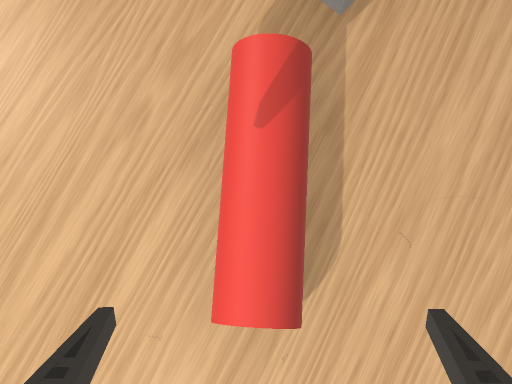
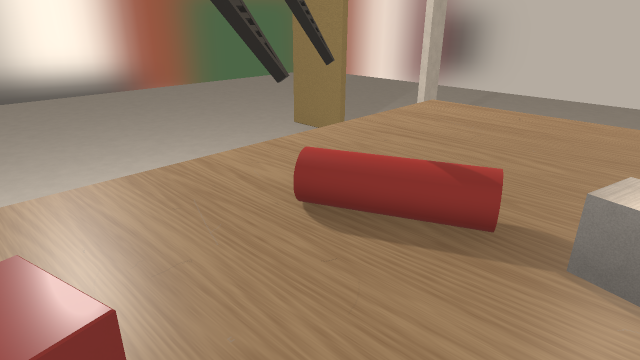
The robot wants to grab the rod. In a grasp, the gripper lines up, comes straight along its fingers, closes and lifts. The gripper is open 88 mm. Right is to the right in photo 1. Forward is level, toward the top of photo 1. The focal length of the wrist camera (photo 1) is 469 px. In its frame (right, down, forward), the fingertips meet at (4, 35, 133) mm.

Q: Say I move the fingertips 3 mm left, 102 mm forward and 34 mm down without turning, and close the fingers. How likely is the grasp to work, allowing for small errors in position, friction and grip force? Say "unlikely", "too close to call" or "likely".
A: unlikely
